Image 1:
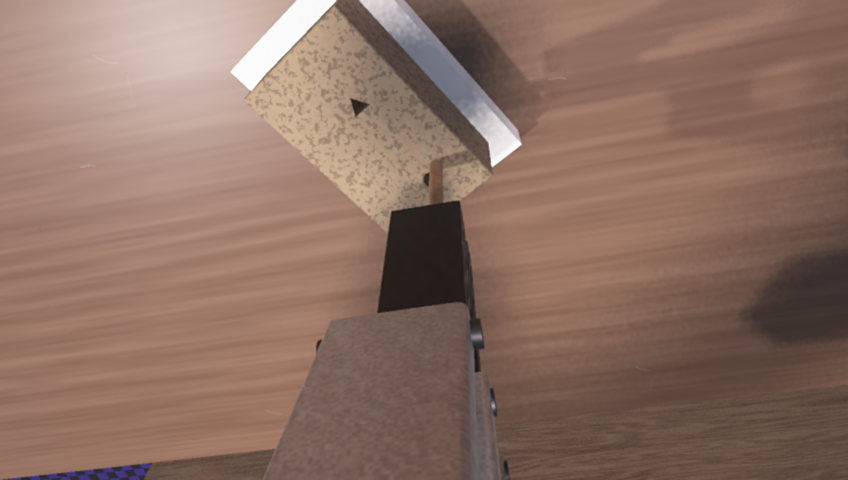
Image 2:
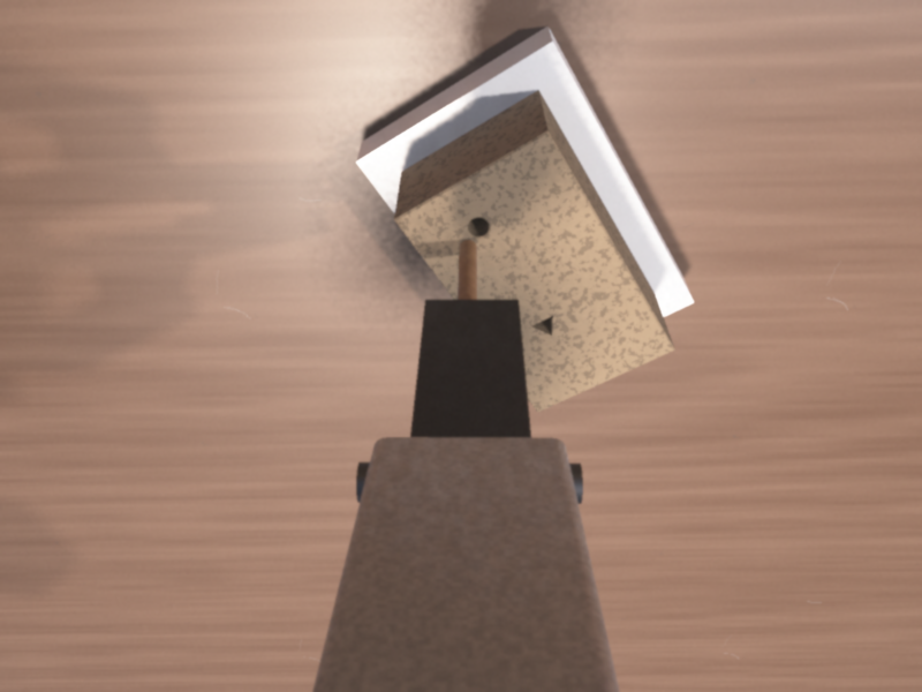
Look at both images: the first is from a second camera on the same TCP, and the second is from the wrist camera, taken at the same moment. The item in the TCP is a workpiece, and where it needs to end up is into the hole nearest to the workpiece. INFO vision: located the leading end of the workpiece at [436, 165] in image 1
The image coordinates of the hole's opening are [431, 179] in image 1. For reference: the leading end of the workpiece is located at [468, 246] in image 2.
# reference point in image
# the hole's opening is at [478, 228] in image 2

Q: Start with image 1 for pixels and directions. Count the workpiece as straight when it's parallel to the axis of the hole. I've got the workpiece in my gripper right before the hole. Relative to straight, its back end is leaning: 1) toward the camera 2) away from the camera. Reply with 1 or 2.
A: 2
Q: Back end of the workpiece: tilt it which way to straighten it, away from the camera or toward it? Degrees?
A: Toward the camera, 2°
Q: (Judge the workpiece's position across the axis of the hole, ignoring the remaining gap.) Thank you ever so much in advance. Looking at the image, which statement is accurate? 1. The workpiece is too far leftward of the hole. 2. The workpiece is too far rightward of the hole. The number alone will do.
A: 2
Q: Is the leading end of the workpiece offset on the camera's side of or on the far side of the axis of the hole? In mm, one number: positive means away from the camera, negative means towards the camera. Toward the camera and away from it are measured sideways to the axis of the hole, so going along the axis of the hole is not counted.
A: -5
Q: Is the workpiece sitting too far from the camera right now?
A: No
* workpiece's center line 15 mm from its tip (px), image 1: [436, 188]
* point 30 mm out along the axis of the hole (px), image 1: [428, 228]
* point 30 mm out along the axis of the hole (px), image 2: [480, 298]
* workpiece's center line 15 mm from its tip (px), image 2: [467, 278]
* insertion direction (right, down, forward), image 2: [0.00, -0.59, 0.81]
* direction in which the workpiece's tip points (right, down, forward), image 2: [0.02, -0.56, 0.83]
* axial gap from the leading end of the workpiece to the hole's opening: 0 mm
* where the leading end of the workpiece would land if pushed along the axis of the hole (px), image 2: [468, 246]
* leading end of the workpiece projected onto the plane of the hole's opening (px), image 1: [436, 165]
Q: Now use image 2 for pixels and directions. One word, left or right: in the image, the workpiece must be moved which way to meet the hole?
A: right
